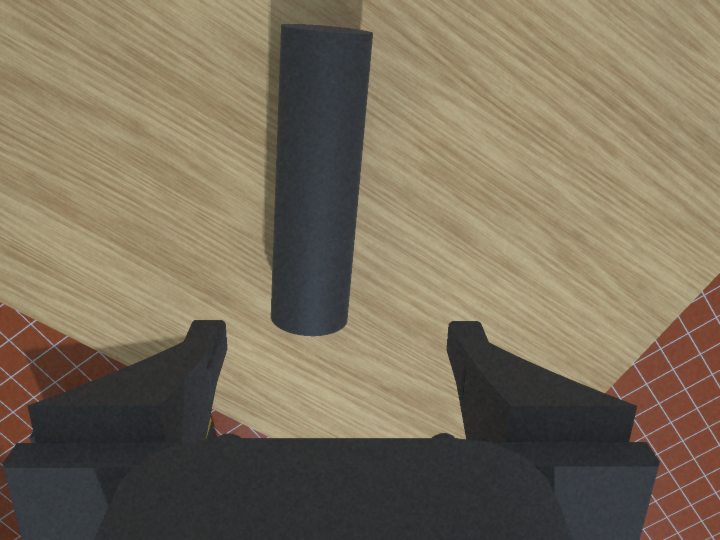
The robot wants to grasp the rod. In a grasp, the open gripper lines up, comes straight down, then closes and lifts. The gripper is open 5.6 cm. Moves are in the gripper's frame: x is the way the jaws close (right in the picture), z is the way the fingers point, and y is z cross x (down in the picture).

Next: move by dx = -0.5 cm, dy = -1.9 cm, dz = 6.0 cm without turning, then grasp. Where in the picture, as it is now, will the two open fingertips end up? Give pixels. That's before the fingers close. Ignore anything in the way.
(235, 194) and (407, 196)

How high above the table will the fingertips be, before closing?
1.3 cm

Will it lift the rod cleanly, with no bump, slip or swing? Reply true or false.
true

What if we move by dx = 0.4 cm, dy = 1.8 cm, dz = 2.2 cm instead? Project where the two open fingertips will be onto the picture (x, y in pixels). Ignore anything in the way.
(254, 351) and (443, 352)

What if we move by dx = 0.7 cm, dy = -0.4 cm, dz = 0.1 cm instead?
(254, 319) and (475, 321)

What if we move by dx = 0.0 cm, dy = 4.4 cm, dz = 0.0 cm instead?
(236, 472) and (435, 471)

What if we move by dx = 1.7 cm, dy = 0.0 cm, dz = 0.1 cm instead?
(295, 334) and (512, 335)
